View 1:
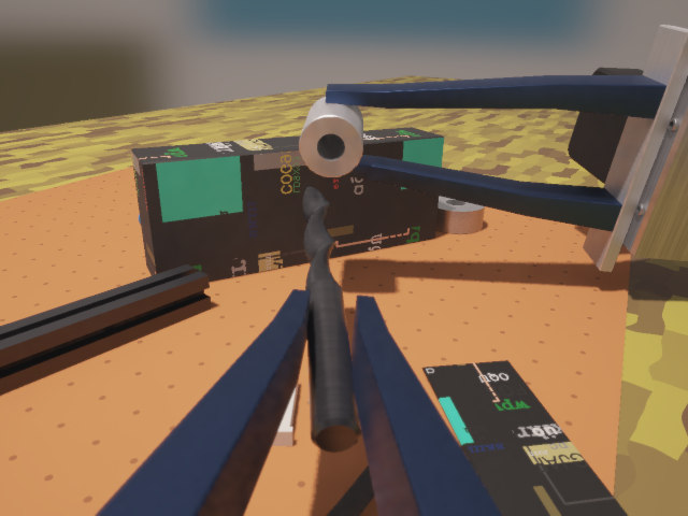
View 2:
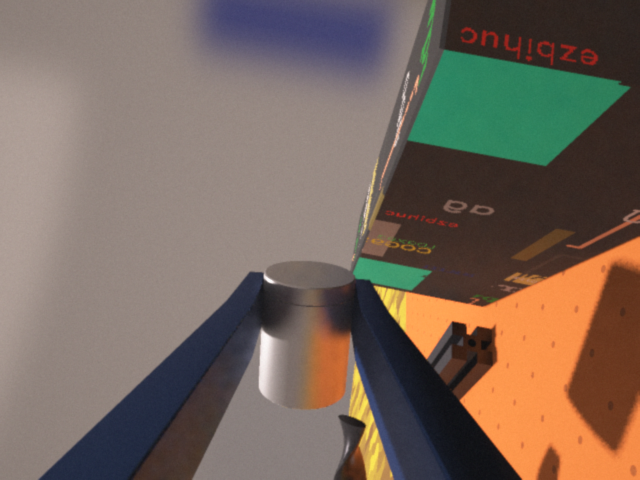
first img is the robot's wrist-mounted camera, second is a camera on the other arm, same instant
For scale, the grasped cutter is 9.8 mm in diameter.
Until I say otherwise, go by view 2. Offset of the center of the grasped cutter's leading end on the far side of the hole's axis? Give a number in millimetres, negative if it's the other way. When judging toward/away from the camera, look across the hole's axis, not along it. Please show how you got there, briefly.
View 2: leading end at (351, 420), hole at (302, 386)
View 1: leading end at (316, 196), hole at (330, 147)
Let g be the gap along the axis, d the offset away from view 2's camera, and s the offset to the right in view 2
s ≈ 14.3 mm
In view 2 it looks 8.4 mm out along the axis: 0.87 g - 0.49 d + 0.03 s = 8.4
In view 1 it looks -2.1 mm across the axis (right is positive): -0.99 d + 0.15 s = -2.1
Solving: g = 11.6 mm, d = 4.3 mm
Final answer: 4.3

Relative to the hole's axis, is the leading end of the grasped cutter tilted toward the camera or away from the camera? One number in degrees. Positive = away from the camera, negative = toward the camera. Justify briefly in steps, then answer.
Leading end at (351, 420)
10 mm back along its center line: (350, 454)
If it were straight, that would be at (348, 452)
The difference has a component of 2.6 px toward the camera
At about 2.25 px/mm, that's 2.6 / 2.25 = 1.2 mm
Its back end leans asin(1.2 / 10) = 7° that way, so its leading end points away from the camera
Final answer: 7

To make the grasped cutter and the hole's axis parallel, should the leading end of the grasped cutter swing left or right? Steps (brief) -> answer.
Leading end at (351, 420)
10 mm back along its center line: (350, 454)
If it were straight, that would be at (348, 452)
The difference has a component of 1.9 px right
At about 3.53 px/mm, that's 1.9 / 3.53 = 0.5 mm
Its back end leans asin(0.5 / 10) = 3° that way, so its leading end points left
Final answer: right
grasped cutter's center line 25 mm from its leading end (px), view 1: (319, 232)
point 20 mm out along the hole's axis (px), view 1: (327, 166)
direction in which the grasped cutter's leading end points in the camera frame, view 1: [-0.08, -0.54, 0.84]
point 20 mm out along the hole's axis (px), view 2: (297, 451)
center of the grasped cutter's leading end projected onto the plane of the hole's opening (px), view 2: (355, 383)
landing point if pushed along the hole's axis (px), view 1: (318, 184)
